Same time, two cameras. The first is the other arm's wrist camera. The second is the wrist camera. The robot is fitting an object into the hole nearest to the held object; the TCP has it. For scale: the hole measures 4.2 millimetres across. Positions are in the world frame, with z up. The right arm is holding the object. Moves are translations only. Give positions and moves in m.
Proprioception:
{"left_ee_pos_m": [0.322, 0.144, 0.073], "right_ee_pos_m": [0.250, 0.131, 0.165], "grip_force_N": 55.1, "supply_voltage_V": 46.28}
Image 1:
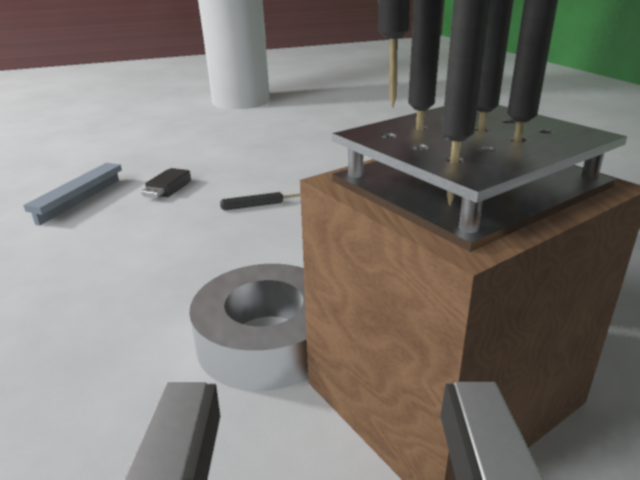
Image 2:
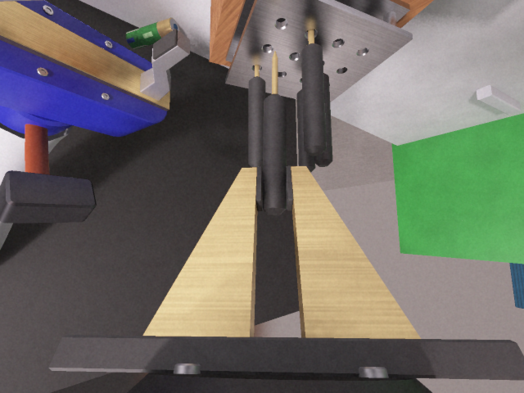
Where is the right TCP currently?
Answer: [0.250, 0.131, 0.165]
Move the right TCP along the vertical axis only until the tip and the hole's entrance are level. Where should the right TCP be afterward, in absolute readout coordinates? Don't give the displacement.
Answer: [0.250, 0.131, 0.156]
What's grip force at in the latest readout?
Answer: 55.1 N
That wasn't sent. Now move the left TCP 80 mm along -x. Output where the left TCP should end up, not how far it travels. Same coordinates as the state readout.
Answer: [0.242, 0.144, 0.073]
